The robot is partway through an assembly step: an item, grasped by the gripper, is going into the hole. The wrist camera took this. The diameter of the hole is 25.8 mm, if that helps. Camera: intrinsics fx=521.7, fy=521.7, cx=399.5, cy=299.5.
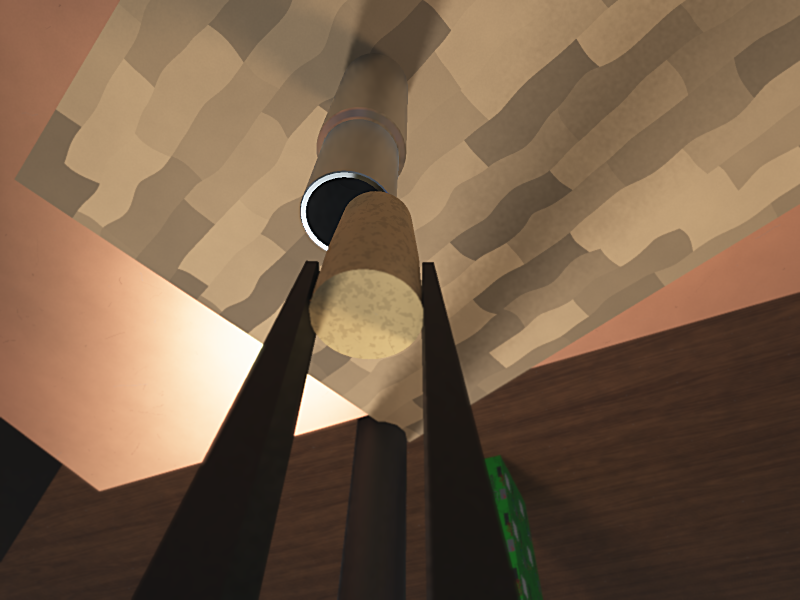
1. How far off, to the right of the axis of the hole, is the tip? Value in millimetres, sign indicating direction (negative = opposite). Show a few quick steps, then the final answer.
Tip at (377, 223), hole at (347, 216)
Gap along the axis ≈ 1.9 mm
Pushed straight in, it lands at (377, 220)
Its miss has a component of 30.0 px right
Scale that way ≈ 3.27 px/mm
Offset = 30.0 / 3.27 = 9.2 mm
=> 9.2
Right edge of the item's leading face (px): (411, 229)
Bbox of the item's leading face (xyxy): [342, 191, 411, 253]
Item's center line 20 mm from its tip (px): (373, 258)
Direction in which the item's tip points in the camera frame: [0.02, -0.60, 0.80]
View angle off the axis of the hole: 29°
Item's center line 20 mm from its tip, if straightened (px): (373, 258)
